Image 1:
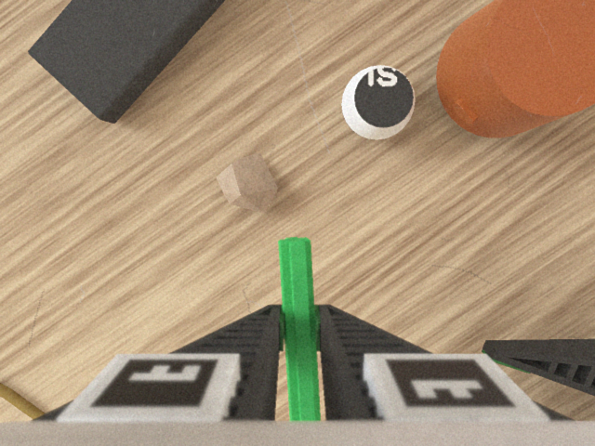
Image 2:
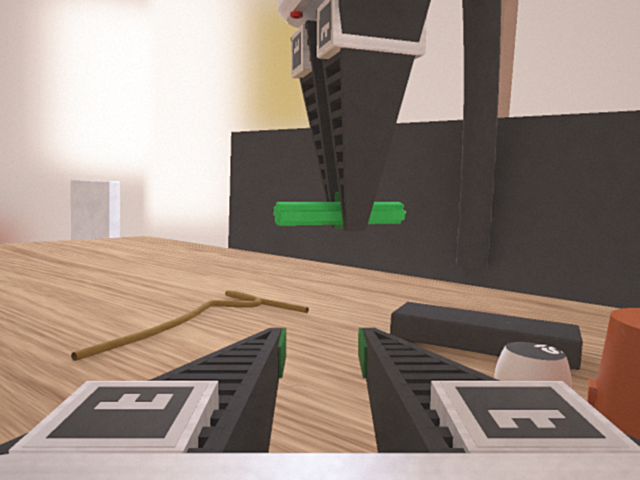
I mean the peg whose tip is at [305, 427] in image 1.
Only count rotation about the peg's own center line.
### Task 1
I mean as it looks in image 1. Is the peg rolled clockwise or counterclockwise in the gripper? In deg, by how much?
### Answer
Counterclockwise, 13 degrees
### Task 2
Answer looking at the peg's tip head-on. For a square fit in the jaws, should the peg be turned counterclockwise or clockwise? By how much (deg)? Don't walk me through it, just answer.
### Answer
Counterclockwise, 13 degrees
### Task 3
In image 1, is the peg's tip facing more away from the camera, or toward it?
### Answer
Away
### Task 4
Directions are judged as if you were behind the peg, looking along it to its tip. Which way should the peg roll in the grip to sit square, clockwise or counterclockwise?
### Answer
Clockwise
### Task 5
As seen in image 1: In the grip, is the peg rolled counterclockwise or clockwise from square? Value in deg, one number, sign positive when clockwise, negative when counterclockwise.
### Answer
-13
